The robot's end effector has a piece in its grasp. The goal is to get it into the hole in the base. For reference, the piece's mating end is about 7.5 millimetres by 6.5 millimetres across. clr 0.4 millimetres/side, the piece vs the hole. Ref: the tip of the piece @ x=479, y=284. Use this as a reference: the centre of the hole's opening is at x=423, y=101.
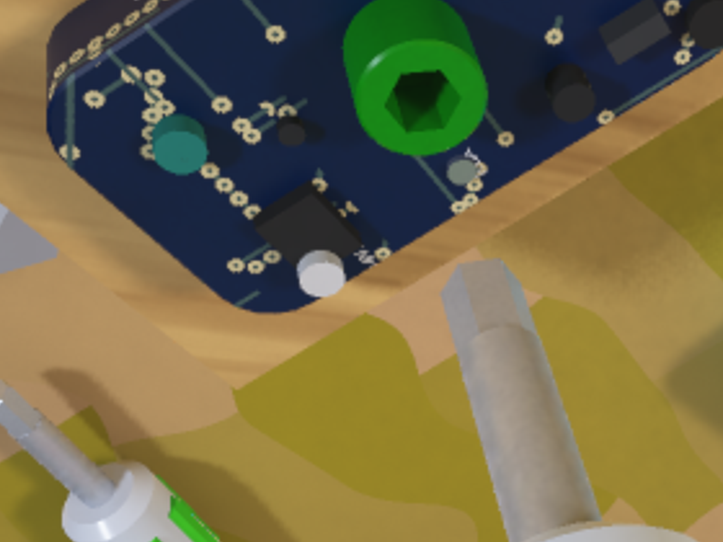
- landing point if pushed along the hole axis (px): x=422, y=101
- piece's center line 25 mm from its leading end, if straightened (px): x=541, y=483
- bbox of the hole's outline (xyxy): [385, 70, 459, 132]
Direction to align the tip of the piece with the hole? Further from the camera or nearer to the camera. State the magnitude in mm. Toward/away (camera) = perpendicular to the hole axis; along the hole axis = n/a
further, 0.1 mm
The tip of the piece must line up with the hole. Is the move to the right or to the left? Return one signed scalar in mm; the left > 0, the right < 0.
0.0
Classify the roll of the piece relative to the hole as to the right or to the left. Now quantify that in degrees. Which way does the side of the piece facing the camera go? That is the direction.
0 degrees
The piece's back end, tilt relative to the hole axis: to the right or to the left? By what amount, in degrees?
0 degrees
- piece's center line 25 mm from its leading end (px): x=541, y=484
